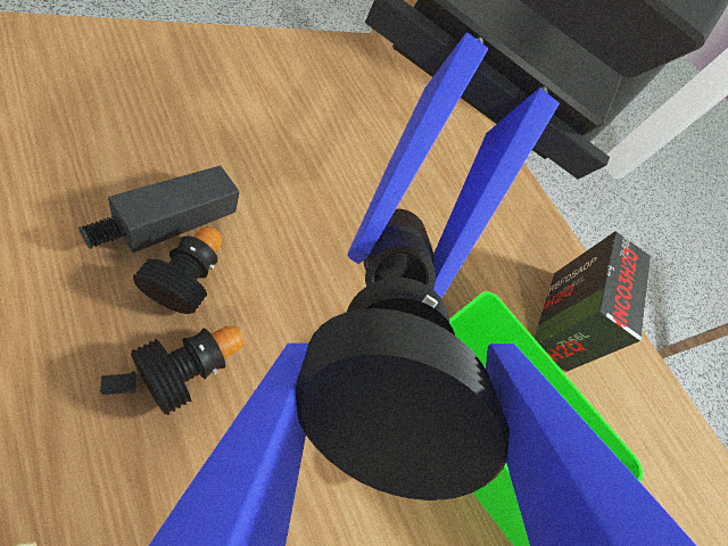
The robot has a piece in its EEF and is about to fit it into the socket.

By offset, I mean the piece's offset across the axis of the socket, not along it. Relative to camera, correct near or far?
Far
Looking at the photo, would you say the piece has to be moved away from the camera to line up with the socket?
Yes
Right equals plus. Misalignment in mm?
-2 mm
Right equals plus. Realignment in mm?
2 mm
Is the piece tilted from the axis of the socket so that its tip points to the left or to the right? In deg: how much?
0°
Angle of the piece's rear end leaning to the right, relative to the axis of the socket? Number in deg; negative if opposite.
0
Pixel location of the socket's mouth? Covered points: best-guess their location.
(400, 278)
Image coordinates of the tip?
(395, 299)
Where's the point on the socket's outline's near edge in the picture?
(398, 254)
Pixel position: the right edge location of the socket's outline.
(426, 276)
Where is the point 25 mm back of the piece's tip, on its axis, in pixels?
(397, 339)
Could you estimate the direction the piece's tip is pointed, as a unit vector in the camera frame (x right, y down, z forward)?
[0.04, -0.37, 0.93]
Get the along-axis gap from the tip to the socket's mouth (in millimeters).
18 mm
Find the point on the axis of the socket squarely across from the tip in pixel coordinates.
(402, 301)
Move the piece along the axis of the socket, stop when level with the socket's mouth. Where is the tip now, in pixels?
(393, 277)
